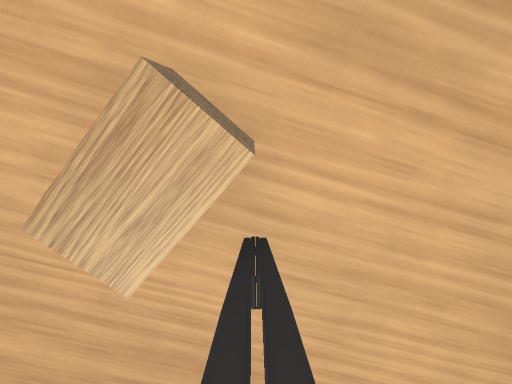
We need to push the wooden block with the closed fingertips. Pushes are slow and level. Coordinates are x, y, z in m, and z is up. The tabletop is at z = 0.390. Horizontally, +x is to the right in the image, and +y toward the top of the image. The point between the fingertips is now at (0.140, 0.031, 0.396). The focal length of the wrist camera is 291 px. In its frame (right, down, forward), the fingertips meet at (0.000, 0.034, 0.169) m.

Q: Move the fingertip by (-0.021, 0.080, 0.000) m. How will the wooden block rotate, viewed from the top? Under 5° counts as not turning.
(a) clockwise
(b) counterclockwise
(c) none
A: b

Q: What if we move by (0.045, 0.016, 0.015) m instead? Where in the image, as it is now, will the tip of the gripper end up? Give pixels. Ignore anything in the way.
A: (342, 235)

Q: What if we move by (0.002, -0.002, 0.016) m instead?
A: (260, 268)

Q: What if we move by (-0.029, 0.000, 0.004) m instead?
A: (203, 253)

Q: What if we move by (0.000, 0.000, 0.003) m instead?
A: (255, 252)
